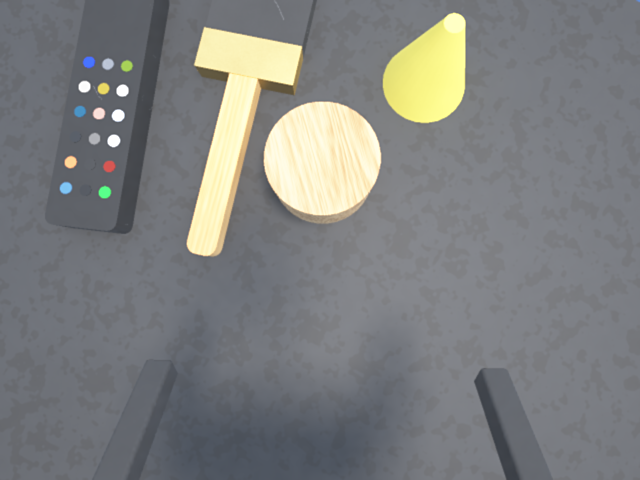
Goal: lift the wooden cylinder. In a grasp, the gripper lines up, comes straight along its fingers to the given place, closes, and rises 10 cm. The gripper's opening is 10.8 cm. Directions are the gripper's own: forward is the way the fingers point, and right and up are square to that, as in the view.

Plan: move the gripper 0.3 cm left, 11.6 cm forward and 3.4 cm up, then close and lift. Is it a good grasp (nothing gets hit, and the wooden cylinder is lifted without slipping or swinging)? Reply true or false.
true

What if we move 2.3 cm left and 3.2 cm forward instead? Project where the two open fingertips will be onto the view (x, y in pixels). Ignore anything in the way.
(149, 296) and (398, 302)

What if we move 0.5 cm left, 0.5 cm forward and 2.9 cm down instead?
(186, 391) and (440, 398)
